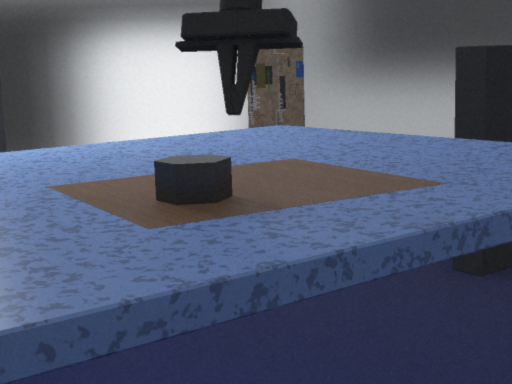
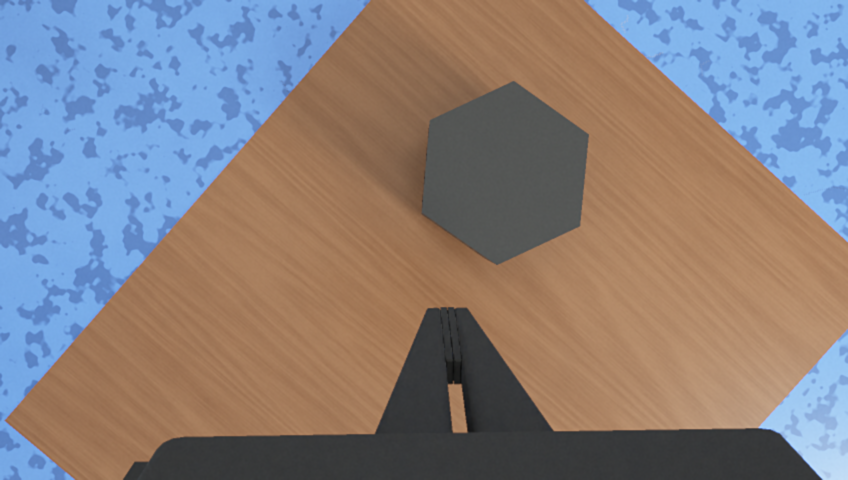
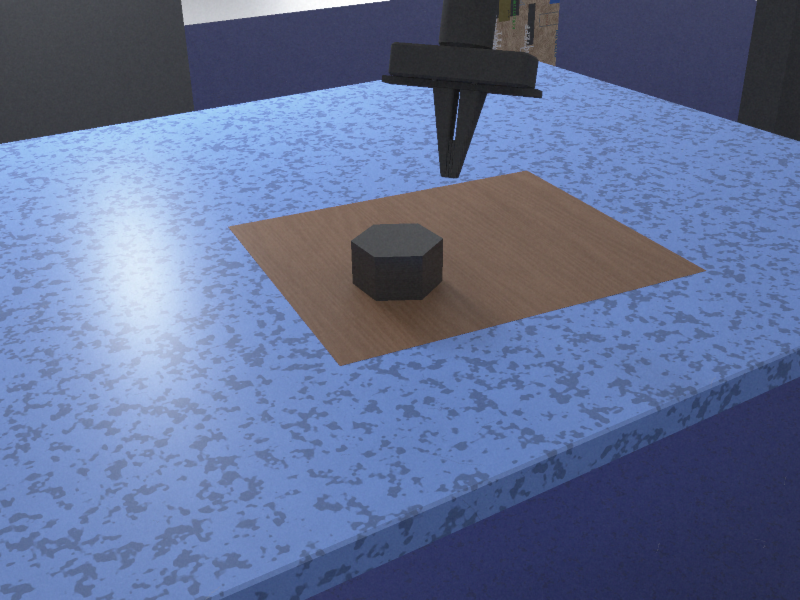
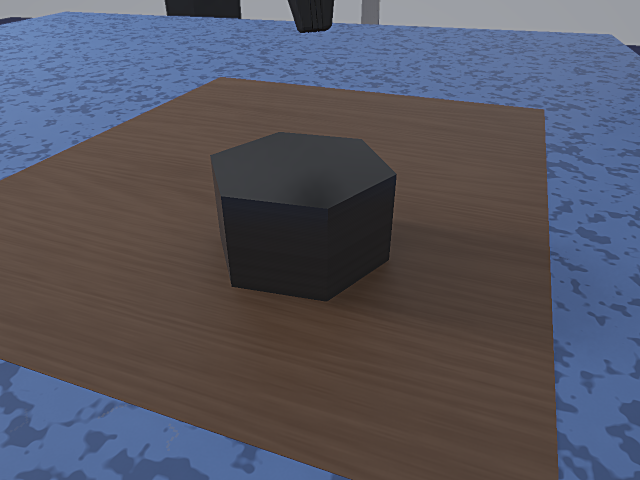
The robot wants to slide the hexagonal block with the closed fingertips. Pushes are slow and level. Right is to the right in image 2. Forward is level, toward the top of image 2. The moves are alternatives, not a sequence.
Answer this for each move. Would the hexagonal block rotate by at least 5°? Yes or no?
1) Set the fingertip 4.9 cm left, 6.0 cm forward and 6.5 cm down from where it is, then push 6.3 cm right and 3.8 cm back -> Yes
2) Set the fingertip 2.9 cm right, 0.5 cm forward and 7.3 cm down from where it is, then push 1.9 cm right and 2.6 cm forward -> Yes
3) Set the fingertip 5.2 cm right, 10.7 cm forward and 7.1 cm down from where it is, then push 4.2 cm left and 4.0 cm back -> Yes
